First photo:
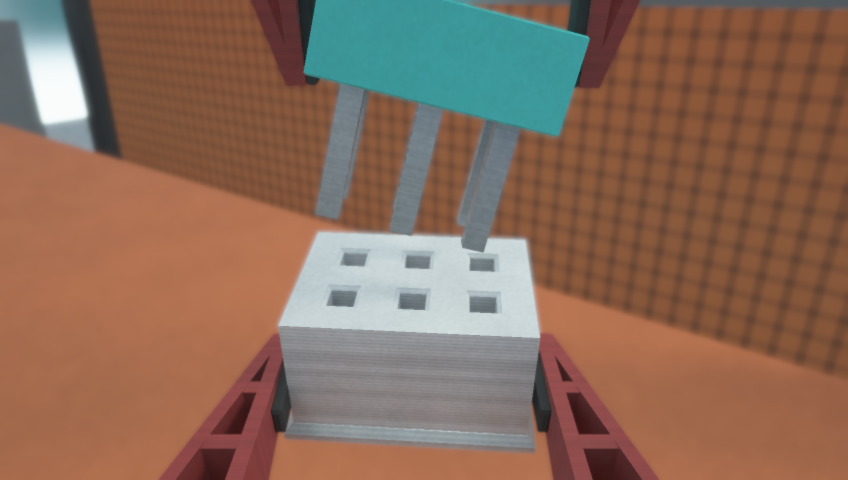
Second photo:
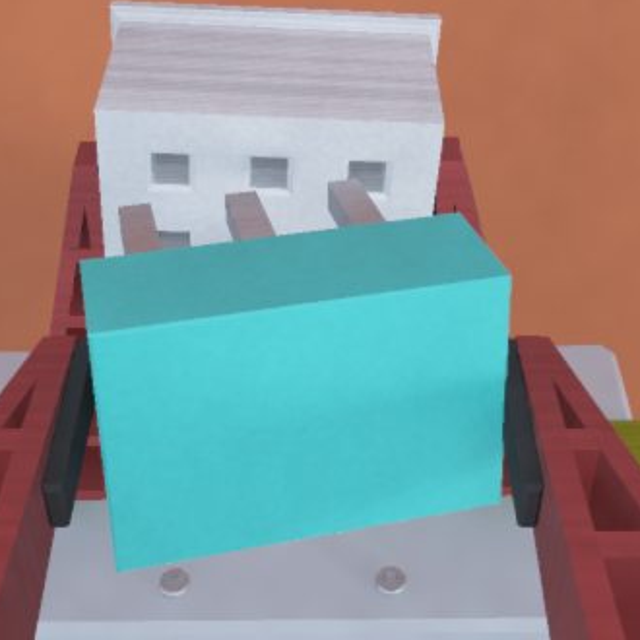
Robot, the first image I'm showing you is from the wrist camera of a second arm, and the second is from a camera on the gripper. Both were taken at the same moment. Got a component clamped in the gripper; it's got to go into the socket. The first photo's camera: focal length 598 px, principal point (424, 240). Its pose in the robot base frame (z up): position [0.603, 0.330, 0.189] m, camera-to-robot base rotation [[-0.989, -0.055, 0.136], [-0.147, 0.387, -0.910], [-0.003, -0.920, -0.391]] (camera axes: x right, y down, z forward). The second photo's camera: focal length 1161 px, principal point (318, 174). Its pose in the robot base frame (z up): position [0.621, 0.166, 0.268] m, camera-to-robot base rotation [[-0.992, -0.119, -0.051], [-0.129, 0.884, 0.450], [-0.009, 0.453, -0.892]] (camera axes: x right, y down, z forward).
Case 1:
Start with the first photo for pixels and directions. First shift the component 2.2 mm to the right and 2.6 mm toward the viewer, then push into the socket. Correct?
No. Swing the component's back end 14° to the left and 12° toward the viewer, pivoting on its leading end. Twist it 3° clockwise, as seen from its back end. Then make that move, and slide it straight in.
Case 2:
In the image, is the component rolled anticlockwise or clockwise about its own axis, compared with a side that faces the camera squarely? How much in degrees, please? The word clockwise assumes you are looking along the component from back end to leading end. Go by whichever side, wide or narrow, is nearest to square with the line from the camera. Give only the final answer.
anticlockwise, 3°
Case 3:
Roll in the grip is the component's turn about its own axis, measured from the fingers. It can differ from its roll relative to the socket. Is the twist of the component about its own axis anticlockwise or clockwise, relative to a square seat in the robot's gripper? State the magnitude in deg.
anticlockwise, 1°
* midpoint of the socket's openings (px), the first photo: (415, 278)
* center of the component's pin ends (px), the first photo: (401, 219)
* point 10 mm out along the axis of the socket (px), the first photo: (414, 229)
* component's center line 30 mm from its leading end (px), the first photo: (445, 40)
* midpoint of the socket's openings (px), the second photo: (267, 215)
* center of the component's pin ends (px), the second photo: (243, 253)
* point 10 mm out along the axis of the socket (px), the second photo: (264, 266)
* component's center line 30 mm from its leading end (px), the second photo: (299, 395)
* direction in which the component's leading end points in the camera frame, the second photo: [-0.23, -0.38, 0.90]
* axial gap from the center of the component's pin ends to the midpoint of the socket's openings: 10.5 mm
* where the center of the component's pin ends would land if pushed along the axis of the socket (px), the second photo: (247, 199)
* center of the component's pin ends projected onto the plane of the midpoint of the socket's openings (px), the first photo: (402, 269)
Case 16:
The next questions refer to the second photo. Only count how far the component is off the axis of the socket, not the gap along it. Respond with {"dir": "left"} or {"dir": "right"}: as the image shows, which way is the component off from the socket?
{"dir": "left"}
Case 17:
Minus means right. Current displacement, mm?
2.5 mm
